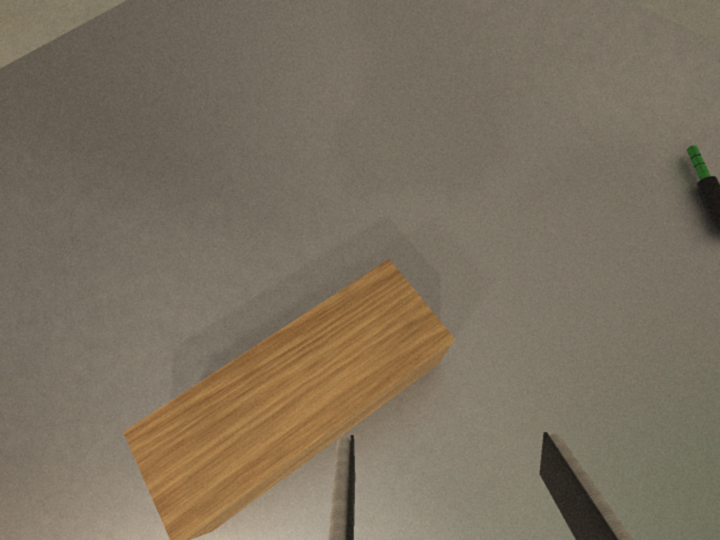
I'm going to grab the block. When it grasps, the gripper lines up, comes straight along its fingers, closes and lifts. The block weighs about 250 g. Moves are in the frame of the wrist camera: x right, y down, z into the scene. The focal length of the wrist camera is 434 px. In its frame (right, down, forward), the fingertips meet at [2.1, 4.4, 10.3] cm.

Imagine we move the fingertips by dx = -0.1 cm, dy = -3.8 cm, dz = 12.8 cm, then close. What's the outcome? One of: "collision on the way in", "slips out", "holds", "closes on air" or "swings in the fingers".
collision on the way in

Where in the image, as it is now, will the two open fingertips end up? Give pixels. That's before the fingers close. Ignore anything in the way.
[356, 282] and [439, 280]

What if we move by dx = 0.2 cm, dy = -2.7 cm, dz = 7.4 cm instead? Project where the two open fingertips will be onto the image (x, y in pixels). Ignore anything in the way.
[362, 311] and [471, 309]

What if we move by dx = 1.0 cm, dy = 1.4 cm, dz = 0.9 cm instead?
[393, 495] and [564, 492]

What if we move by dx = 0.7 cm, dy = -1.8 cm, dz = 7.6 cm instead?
[372, 333] and [480, 331]
